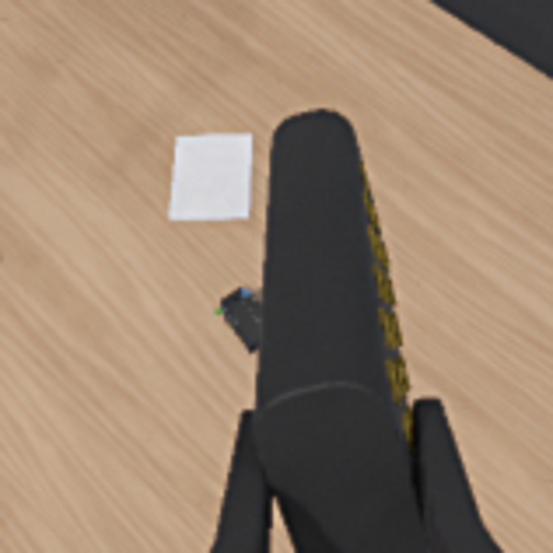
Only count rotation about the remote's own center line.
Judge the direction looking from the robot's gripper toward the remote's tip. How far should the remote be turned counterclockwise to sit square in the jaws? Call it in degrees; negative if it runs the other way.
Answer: -11
